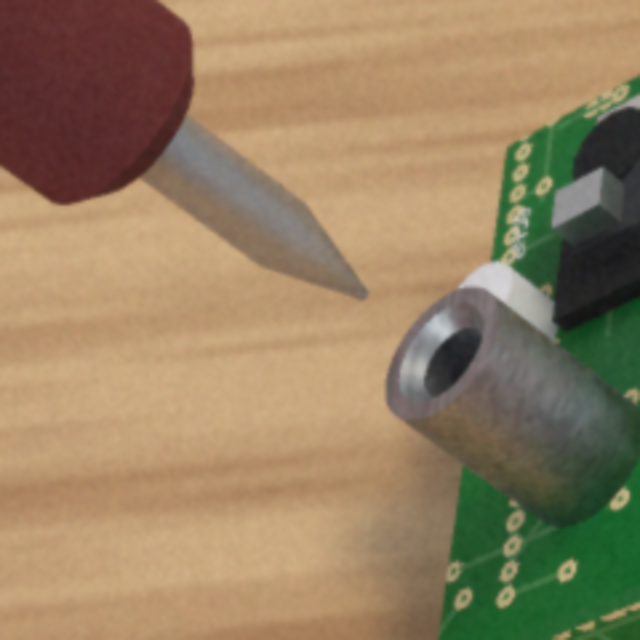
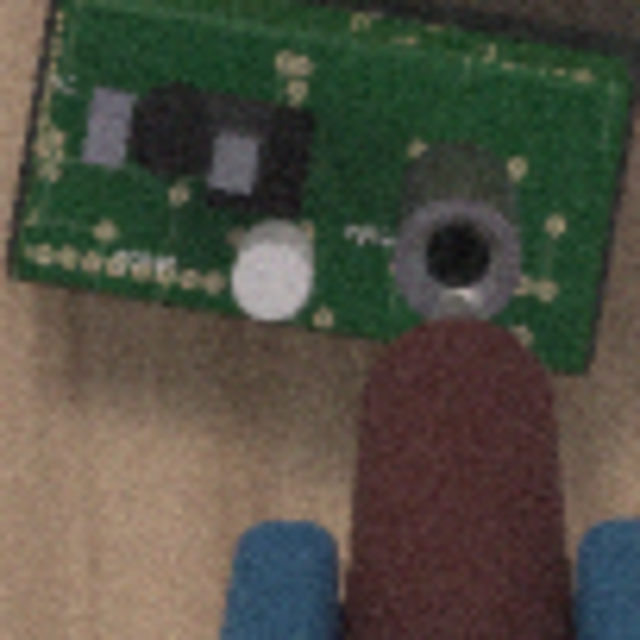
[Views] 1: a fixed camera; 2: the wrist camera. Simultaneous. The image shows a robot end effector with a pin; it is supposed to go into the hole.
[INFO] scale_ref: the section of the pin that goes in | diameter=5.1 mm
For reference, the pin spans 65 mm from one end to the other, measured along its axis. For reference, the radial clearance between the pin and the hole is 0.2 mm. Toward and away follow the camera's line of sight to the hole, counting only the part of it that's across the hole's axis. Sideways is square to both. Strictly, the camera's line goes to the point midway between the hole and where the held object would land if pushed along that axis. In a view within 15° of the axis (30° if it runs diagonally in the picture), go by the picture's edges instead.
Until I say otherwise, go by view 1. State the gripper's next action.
It's lined up and straight, so guide it straight in.
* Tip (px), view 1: (364, 295)
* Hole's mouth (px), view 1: (441, 352)
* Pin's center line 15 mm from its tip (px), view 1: (196, 170)
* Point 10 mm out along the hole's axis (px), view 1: (335, 274)
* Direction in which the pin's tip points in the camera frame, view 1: [0.66, 0.48, 0.58]
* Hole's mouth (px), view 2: (457, 262)
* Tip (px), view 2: (457, 296)
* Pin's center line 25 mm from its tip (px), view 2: (457, 434)
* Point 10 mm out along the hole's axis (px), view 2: (457, 309)
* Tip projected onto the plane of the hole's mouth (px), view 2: (457, 262)
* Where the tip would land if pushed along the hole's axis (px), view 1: (441, 352)
